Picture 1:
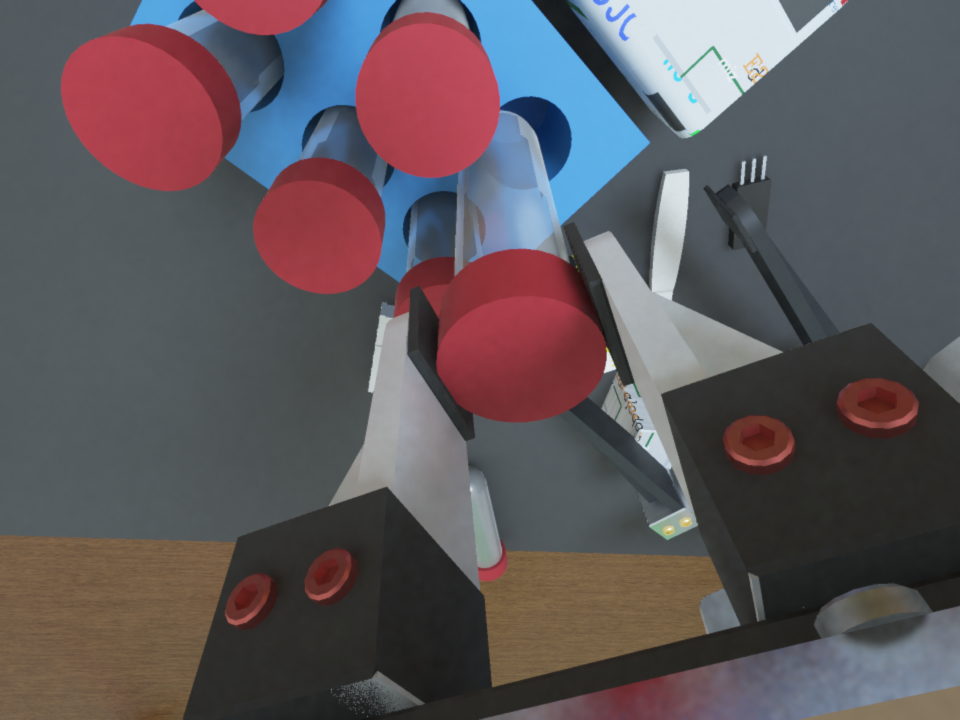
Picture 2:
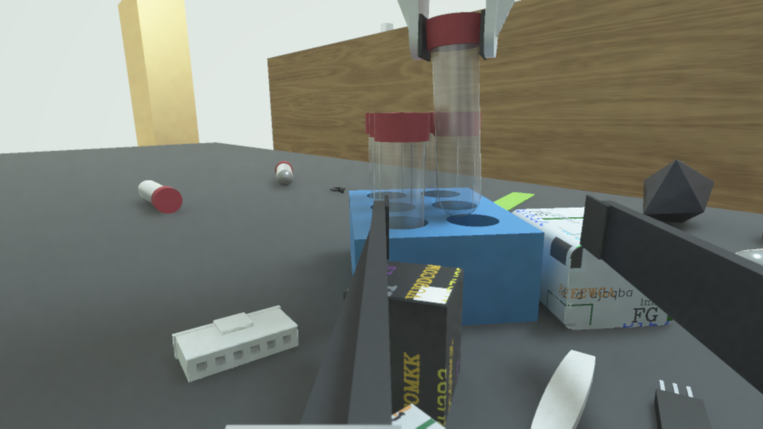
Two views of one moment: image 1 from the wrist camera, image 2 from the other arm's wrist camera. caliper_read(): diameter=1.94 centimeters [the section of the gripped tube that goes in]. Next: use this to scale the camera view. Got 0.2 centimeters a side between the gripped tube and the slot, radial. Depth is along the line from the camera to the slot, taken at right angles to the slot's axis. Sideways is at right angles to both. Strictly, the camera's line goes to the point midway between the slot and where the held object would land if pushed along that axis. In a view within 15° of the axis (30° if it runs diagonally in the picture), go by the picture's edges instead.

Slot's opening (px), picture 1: [526, 145]
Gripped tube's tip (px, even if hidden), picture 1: [497, 140]
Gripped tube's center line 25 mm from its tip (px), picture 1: [502, 182]
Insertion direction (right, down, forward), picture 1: [-0.06, -0.64, 0.77]
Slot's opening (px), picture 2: [472, 220]
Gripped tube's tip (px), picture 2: [460, 215]
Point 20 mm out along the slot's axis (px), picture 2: [474, 175]
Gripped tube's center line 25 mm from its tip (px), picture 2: [458, 161]
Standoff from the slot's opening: 0 mm
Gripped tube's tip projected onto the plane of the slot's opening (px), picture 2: [459, 216]
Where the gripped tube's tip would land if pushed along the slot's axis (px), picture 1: [497, 139]

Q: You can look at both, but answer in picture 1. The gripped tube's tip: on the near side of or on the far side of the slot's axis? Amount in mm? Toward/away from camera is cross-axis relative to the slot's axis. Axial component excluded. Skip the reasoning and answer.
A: 4 mm to the near side

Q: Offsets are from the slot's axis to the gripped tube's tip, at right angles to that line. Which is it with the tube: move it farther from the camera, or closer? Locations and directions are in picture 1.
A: Move it farther from the camera, 4 mm.

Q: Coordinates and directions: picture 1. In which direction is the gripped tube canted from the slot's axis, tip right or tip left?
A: Right

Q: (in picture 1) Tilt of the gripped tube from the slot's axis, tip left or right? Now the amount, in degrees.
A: 3 degrees right

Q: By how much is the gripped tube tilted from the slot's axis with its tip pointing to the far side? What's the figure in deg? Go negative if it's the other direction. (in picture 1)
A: -1

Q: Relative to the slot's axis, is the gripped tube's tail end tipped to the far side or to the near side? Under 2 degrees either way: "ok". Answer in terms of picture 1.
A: ok

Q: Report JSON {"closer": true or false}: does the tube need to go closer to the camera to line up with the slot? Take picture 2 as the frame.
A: {"closer": true}

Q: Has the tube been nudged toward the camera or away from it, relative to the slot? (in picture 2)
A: Away from it
